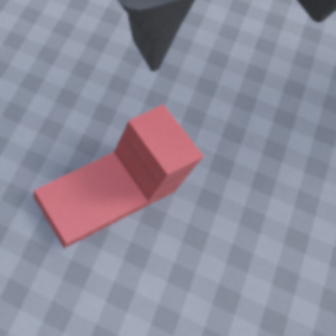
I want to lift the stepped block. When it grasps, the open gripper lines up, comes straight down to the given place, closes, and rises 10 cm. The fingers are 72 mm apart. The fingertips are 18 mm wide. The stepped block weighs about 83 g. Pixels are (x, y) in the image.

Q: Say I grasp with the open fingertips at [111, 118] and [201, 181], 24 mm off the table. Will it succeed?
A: Yes
